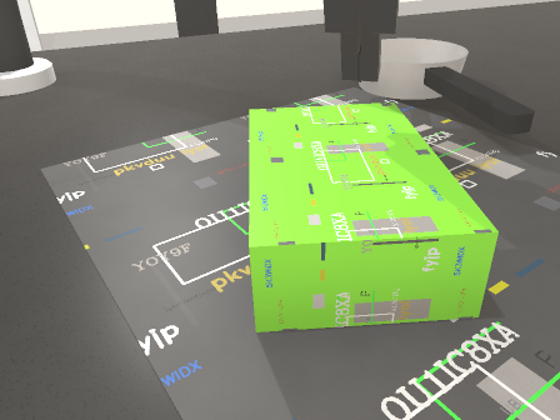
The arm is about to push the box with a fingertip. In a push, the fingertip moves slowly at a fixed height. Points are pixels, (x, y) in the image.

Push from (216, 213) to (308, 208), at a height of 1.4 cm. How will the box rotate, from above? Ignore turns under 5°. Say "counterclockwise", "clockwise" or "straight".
straight
